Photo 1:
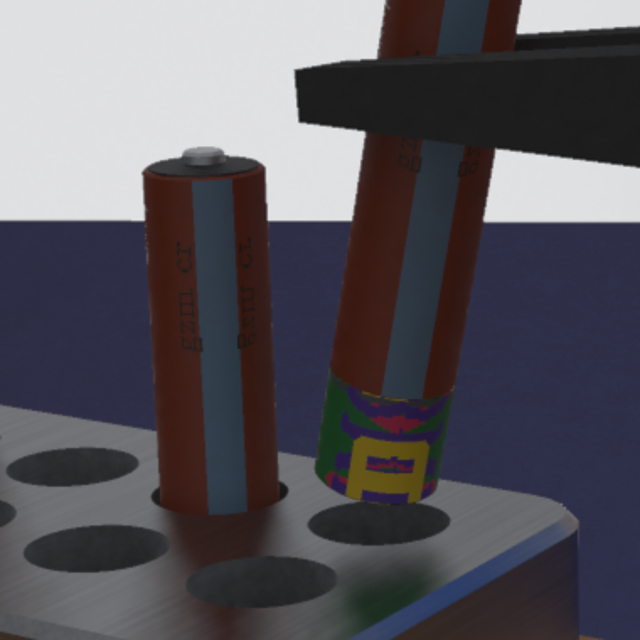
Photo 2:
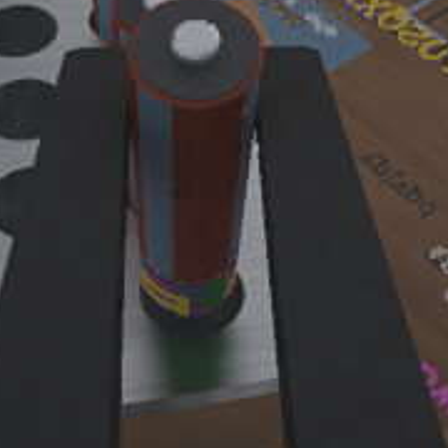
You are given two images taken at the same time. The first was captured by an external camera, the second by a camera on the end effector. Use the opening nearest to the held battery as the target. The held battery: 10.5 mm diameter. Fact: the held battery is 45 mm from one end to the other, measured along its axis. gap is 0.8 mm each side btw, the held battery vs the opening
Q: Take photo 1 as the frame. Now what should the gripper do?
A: Swing the held battery's tail end 10° to the left and 8° further from the camera, pivoting on its lower end. Then push it straight in.
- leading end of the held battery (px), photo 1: (375, 479)
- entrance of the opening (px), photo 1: (379, 522)
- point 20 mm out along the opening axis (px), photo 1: (372, 292)
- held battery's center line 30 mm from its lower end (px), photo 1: (430, 141)
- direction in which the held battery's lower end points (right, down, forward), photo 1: [-0.16, 0.90, 0.41]
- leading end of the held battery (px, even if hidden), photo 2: (188, 273)
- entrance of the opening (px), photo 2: (192, 292)
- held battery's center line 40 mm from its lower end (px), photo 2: (194, 76)
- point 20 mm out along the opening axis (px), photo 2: (189, 181)
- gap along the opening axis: 3.9 mm
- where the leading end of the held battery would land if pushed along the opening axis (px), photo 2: (189, 292)
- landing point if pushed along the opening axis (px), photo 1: (376, 523)

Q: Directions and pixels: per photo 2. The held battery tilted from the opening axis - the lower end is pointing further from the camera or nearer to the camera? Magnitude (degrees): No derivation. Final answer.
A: further, 13°

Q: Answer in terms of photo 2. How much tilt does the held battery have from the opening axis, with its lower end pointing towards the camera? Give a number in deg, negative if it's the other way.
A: -13
